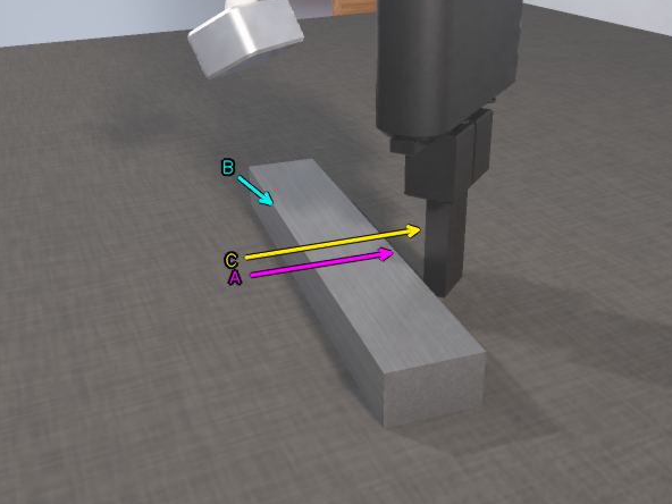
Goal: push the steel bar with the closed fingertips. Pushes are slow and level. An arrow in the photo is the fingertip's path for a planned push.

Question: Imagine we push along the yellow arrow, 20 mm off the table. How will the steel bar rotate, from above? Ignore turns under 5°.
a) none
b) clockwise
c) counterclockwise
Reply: b
